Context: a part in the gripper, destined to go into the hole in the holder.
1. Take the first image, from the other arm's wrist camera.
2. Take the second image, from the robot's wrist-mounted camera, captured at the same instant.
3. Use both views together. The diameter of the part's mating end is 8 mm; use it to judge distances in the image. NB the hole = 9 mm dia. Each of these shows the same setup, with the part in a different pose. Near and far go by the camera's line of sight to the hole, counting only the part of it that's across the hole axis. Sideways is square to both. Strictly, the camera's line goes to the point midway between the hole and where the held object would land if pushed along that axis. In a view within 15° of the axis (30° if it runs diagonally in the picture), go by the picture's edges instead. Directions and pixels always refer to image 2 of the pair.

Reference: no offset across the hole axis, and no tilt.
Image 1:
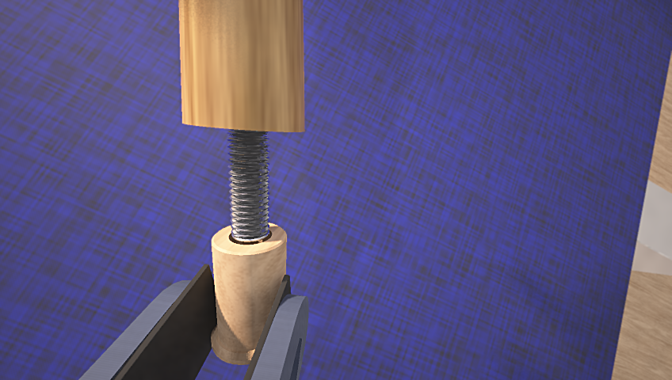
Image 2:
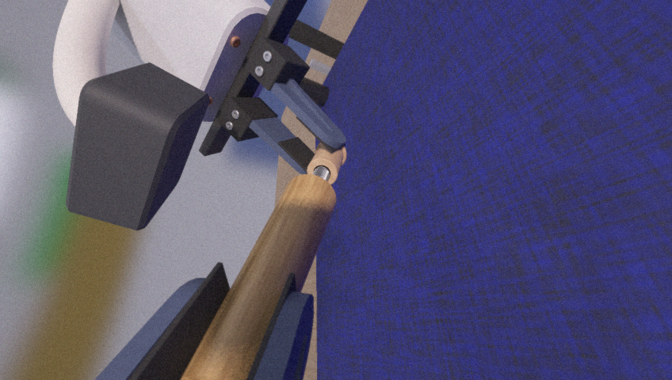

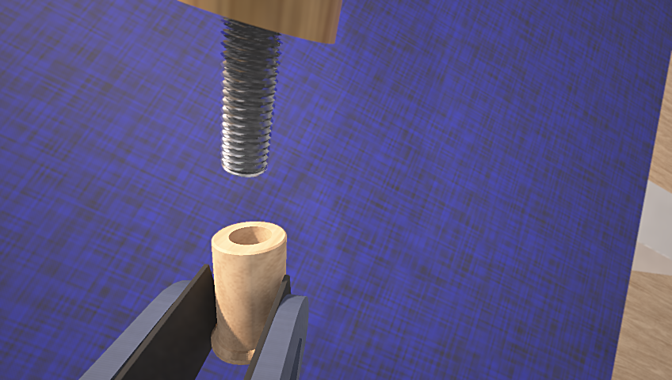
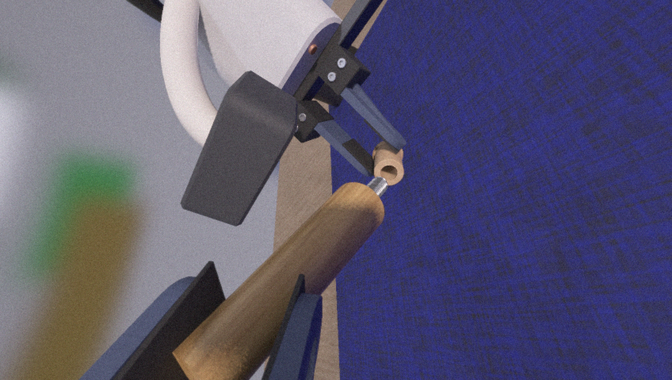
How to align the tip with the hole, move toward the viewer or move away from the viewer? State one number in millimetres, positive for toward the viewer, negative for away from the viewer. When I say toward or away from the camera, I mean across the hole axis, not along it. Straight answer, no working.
-2.5
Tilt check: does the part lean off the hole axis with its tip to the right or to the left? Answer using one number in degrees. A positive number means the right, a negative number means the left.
21
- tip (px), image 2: (380, 183)
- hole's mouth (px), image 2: (388, 173)
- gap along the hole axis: 16.3 mm

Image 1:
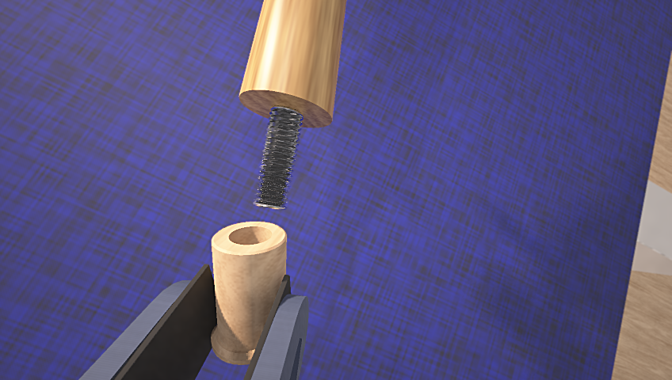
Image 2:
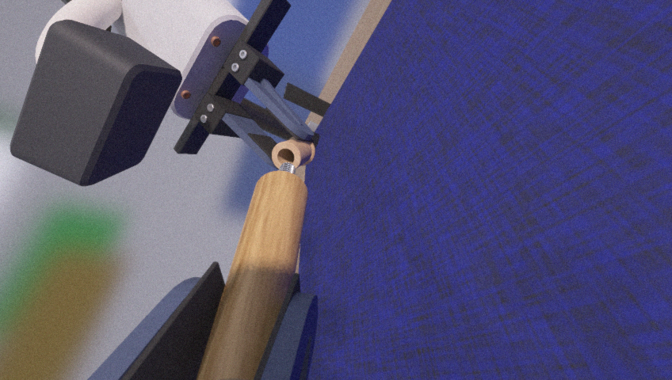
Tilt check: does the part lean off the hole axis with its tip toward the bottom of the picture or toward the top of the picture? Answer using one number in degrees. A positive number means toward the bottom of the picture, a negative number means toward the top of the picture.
-19
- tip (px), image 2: (287, 169)
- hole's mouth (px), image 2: (285, 157)
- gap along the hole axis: 5.0 mm

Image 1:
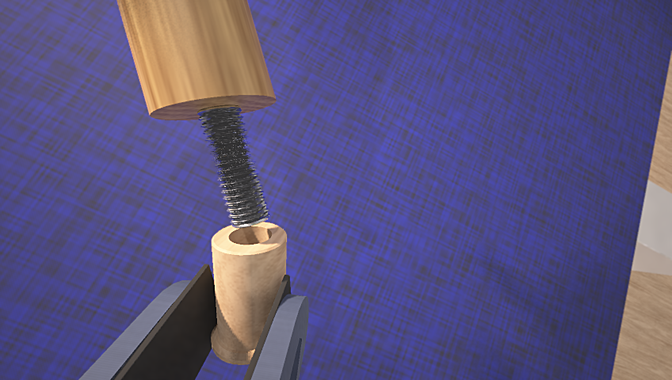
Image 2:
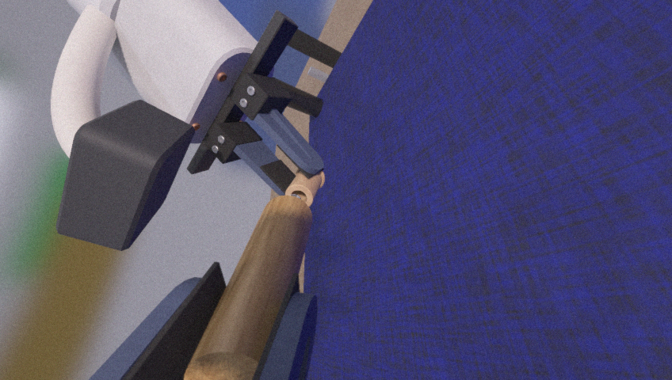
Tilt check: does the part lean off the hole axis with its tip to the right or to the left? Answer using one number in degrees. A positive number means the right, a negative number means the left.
-4
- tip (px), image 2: (294, 200)
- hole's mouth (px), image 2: (298, 197)
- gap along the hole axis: 3.8 mm
